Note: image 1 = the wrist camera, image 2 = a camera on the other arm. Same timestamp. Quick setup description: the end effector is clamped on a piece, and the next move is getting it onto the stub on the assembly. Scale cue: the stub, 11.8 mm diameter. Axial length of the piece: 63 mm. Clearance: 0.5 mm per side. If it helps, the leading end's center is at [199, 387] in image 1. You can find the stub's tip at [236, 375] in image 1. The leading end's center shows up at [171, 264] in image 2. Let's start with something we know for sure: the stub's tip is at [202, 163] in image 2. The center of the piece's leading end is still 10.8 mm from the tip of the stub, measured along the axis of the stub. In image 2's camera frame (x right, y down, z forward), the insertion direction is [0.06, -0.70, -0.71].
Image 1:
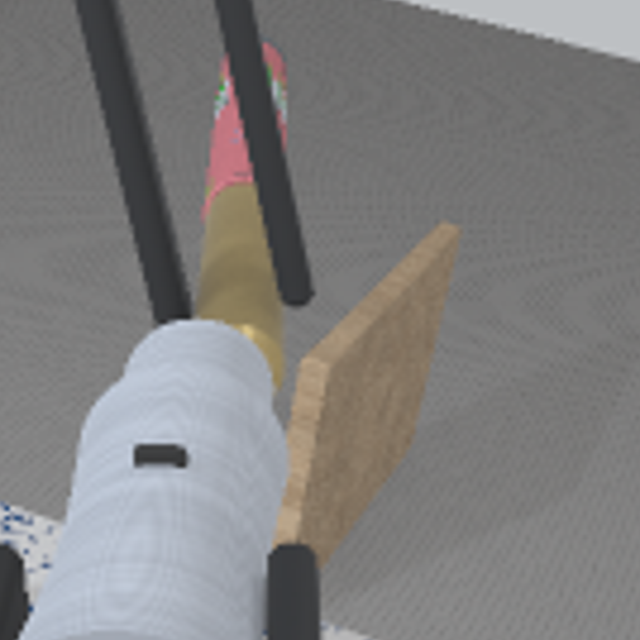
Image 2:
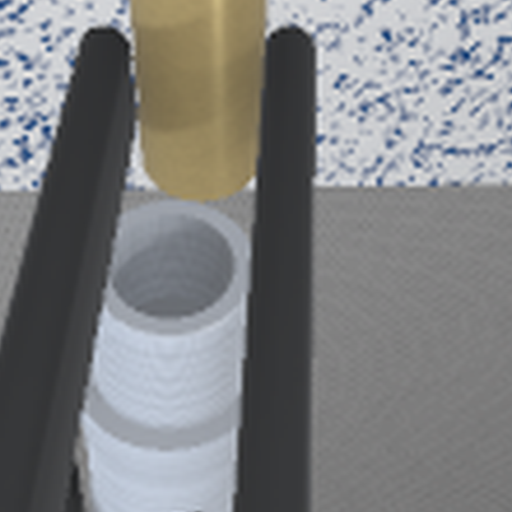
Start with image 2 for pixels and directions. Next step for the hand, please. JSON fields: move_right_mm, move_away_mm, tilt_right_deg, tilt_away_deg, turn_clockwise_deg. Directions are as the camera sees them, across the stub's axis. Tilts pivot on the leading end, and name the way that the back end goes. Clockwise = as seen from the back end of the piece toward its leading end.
{"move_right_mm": 3.5, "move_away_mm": 4.4, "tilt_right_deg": 2, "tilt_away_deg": 2, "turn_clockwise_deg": 0}
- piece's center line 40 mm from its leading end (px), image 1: [159, 580]
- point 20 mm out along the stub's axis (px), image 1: [232, 458]
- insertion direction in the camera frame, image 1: [-0.01, -0.53, 0.85]
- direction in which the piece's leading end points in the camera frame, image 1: [0.03, -0.50, 0.86]
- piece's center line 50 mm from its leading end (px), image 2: [169, 500]
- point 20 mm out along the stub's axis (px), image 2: [205, 275]
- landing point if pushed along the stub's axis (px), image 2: [168, 201]
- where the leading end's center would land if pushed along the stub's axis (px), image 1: [203, 345]
